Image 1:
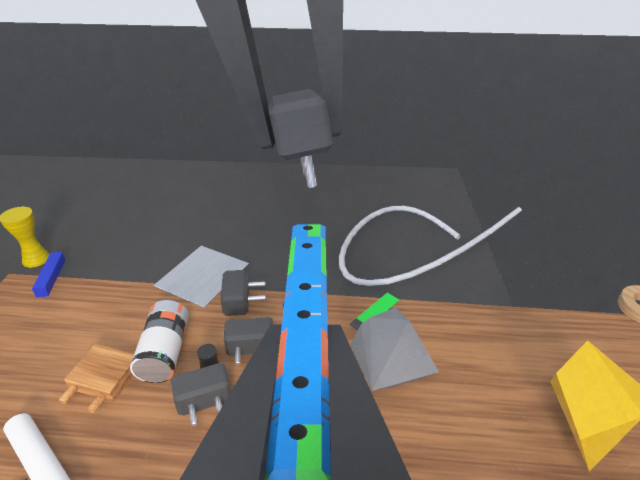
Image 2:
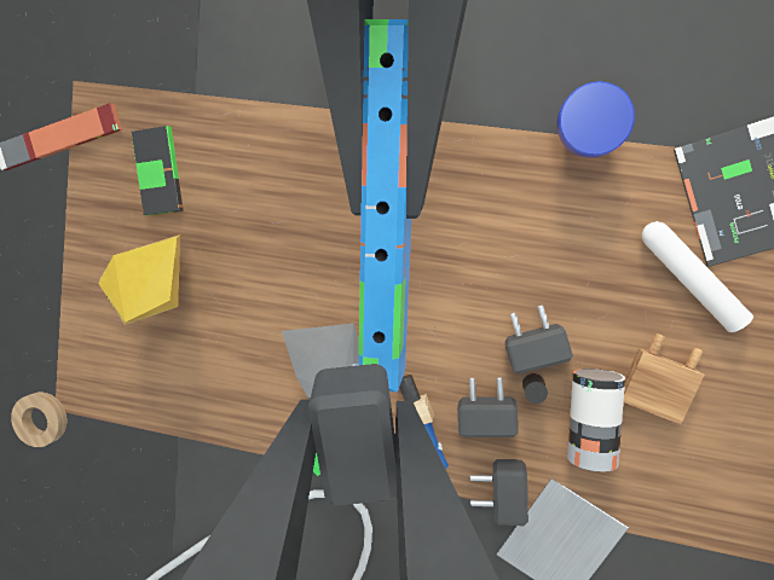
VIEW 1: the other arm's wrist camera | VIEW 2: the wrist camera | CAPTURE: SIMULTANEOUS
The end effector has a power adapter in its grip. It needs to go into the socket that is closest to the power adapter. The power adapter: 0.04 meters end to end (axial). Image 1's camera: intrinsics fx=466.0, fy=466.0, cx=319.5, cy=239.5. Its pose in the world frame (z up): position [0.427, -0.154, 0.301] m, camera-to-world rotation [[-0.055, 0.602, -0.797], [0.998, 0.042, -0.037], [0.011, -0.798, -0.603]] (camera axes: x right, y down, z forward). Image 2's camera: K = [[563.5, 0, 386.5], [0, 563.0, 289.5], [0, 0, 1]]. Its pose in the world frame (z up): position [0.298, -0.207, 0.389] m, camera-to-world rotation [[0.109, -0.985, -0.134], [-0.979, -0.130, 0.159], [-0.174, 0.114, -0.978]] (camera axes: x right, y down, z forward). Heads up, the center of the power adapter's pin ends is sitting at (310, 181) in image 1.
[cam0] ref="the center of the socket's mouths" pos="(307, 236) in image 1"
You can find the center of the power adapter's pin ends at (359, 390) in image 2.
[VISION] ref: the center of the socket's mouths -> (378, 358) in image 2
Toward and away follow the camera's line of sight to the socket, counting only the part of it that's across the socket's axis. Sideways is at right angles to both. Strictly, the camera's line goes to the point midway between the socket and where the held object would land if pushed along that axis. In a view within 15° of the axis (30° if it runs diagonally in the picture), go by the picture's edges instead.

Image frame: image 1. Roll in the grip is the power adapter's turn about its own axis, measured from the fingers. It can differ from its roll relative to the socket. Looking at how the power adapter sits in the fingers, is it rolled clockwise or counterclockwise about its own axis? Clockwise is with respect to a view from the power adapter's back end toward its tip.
counterclockwise
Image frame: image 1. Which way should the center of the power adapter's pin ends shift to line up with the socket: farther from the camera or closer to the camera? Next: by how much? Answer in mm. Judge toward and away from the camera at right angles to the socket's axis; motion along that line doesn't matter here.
closer, 1.3 mm
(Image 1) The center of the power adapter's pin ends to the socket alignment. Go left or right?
left
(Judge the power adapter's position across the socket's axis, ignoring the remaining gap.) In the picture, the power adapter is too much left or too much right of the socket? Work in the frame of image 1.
Too much right
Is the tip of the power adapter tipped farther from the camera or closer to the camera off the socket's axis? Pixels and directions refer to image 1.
closer
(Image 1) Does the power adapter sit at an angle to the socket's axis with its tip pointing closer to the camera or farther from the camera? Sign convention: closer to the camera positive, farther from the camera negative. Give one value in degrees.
4.7
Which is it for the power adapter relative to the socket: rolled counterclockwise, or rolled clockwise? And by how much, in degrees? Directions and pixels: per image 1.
counterclockwise, 7.7°
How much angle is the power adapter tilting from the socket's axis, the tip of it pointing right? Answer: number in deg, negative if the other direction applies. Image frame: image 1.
10.3
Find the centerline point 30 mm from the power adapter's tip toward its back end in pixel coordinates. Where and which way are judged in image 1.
(297, 118)
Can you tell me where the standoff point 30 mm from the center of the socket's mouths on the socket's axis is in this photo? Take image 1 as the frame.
(306, 181)
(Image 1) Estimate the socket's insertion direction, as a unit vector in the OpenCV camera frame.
[0.00, 0.88, 0.48]
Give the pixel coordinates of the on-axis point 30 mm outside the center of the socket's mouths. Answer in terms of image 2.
(363, 388)
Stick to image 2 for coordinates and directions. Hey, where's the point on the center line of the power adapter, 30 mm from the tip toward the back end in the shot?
(356, 437)
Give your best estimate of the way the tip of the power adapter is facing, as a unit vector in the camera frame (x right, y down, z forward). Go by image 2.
[-0.01, -0.34, 0.94]
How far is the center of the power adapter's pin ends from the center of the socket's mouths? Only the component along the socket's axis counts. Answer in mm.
29.5 mm
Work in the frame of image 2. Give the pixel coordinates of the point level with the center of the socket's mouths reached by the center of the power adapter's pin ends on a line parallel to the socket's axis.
(374, 361)
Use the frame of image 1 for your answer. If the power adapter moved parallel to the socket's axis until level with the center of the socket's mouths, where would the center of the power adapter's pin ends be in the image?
(311, 235)
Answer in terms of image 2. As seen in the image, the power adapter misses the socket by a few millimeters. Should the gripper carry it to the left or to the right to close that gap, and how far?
To the right, 1.1 mm
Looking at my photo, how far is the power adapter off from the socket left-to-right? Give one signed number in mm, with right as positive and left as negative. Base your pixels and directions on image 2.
-1.1 mm
